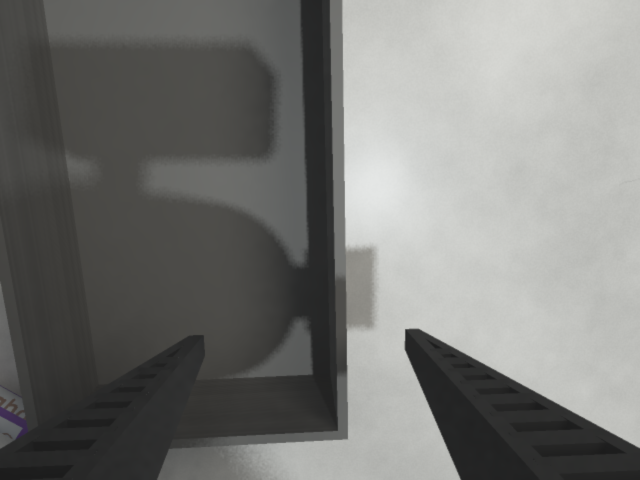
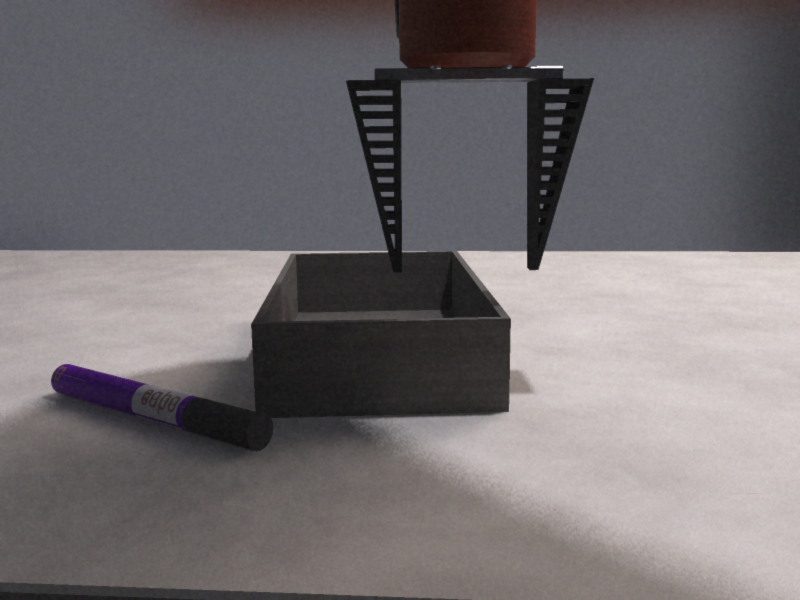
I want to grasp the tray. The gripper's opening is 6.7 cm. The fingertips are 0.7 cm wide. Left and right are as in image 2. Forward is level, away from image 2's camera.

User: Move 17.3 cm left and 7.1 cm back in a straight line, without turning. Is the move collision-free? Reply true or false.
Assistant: true
